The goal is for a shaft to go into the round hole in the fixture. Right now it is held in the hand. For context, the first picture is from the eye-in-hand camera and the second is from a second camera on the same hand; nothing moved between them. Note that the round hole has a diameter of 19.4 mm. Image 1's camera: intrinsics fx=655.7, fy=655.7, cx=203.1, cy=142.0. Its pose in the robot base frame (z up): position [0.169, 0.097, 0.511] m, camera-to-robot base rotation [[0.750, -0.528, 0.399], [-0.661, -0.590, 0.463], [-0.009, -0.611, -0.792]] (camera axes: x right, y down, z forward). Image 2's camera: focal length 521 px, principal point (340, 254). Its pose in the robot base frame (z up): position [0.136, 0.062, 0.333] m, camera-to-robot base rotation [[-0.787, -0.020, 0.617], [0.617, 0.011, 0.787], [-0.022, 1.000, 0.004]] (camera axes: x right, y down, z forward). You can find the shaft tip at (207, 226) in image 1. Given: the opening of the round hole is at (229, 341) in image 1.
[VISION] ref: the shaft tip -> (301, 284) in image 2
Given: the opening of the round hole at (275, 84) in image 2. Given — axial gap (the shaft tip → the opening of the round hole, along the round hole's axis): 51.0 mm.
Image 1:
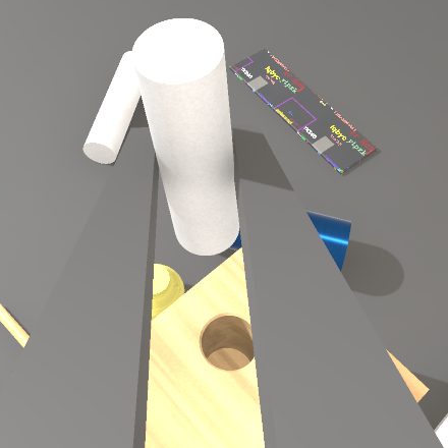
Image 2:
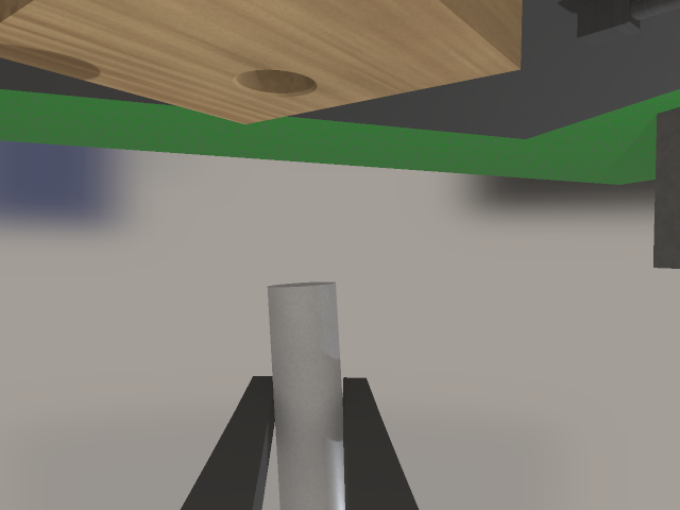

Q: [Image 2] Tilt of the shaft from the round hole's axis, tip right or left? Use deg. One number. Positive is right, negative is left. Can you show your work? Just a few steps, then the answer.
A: Tip at (301, 284)
50 mm back along its center line: (311, 461)
If it were straight, that would be at (297, 461)
The difference has a component of 13.9 px right
At about 3.55 px/mm, that's 13.9 / 3.55 = 3.9 mm
Its tail end leans asin(3.9 / 50) = 4° that way, so its tip points left
So: -4
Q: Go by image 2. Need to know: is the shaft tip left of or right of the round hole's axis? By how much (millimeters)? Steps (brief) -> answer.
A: Tip at (301, 284), round hole at (275, 84)
Gap along the axis ≈ 51.0 mm
Pushed straight in, it lands at (305, 103)
Its miss has a component of 30.5 px right
Scale that way ≈ 3.78 px/mm
Offset = 30.5 / 3.78 = 8.1 mm
So: 8.1 mm right
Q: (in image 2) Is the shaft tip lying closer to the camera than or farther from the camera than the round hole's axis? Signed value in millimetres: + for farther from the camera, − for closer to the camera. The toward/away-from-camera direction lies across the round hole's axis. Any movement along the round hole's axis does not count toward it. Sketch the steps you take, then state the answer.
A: Image 2: tip at (301, 284), round hole at (275, 84)
Image 1: tip at (207, 226), round hole at (229, 341)
Let g be the gap along the axis, d the offset away from image 2's camera, and s the offset to the right in image 2
s ≈ 8.1 mm
In image 2 it looks 53.1 mm out along the axis: 0.95 g + 0.3 d - 0.01 s = 53.1
In image 1 it looks 32.0 mm out along the axis: 0.36 g + 0.93 d - 0.04 s = 32.0
Solving: g = 51.3 mm, d = 14.9 mm
So: 14.9
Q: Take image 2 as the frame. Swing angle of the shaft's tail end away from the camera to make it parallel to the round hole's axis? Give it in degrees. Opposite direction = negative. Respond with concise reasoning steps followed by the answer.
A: Tip at (301, 284)
50 mm back along its center line: (311, 461)
If it were straight, that would be at (297, 461)
The difference has a component of 0.7 px closer to the camera
At about 1.43 px/mm, that's 0.7 / 1.43 = 0.5 mm
Its tail end leans asin(0.5 / 50) = 1° that way, so its tip points farther from the camera
So: 1
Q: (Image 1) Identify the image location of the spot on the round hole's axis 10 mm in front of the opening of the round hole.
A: (230, 330)
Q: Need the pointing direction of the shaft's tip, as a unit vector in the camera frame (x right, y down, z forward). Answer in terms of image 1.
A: [0.09, 0.60, 0.79]
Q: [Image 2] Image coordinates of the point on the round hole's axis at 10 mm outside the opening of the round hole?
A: (274, 124)
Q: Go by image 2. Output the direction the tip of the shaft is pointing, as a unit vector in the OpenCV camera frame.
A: [-0.06, -1.00, 0.00]
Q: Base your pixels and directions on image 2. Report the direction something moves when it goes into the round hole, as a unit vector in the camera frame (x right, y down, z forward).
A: [0.02, -1.00, 0.00]
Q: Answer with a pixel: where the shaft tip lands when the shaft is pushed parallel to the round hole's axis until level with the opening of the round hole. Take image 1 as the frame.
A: (207, 299)
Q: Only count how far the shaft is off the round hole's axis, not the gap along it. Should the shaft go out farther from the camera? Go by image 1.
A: No
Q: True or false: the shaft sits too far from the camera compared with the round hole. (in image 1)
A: True
